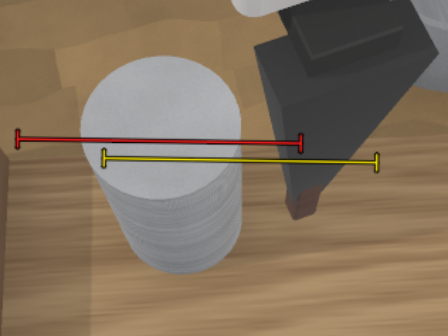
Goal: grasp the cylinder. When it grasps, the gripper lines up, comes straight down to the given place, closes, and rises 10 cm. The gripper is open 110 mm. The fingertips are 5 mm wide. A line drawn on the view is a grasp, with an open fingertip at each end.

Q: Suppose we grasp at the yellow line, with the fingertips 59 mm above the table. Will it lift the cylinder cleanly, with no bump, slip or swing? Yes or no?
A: No
